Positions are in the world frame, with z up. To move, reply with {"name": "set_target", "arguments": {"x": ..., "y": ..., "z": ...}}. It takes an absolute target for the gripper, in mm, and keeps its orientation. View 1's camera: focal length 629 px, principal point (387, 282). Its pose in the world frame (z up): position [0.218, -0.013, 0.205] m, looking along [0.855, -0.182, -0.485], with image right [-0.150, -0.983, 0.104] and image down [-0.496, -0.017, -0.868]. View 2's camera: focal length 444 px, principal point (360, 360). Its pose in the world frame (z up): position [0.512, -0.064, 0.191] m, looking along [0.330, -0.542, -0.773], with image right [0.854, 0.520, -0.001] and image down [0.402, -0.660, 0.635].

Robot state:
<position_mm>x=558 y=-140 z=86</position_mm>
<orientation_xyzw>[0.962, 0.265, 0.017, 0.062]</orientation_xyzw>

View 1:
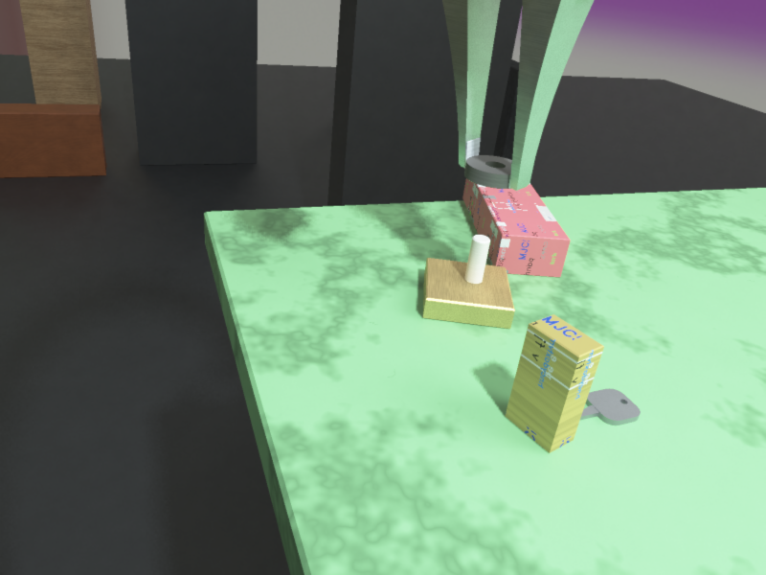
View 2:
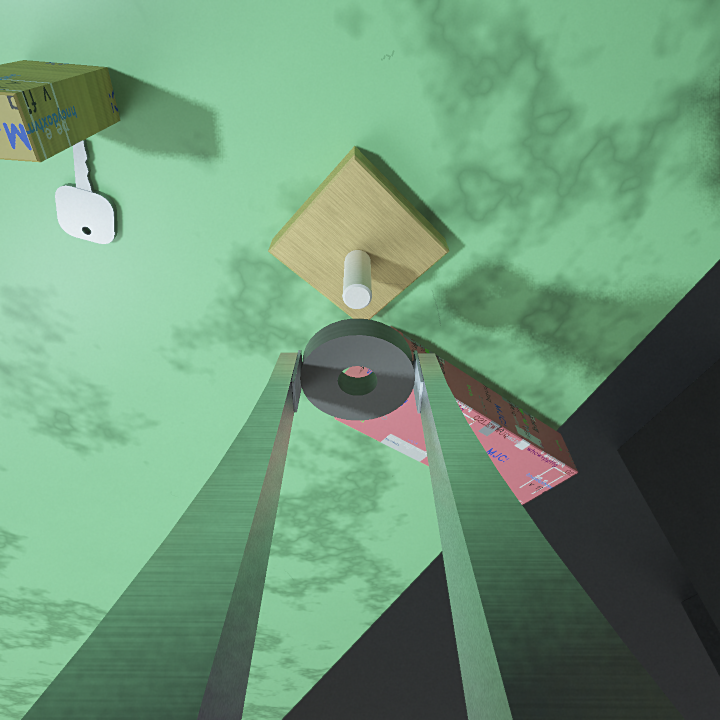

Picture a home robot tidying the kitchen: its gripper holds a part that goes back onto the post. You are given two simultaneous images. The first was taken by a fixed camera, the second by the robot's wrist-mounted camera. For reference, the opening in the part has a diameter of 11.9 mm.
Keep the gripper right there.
{"name": "set_target", "arguments": {"x": 558, "y": -140, "z": 86}}
